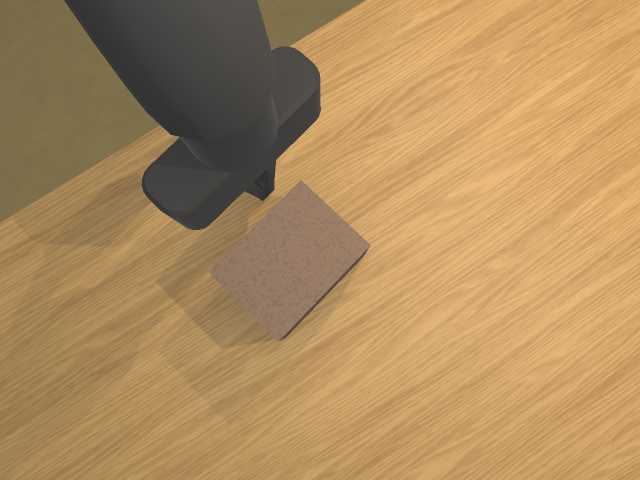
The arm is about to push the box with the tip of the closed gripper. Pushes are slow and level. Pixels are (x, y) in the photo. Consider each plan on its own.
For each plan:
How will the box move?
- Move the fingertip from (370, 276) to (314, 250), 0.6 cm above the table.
It slides, and turns counterclockwise by about 15° (seen from above).
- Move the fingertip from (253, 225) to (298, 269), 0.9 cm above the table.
It slides along with almost no turn.
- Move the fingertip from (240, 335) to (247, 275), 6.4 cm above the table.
It slides, and turns clockwise by about 15° (seen from above).
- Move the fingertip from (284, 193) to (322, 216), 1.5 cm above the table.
It slides, and turns clockwise by about 25° (seen from above).
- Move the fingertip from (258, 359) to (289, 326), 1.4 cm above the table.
It slides, and turns counterclockwise by about 10° (seen from above).
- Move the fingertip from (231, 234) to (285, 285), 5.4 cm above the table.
It slides, and turns counterclockwise by about 20° (seen from above).
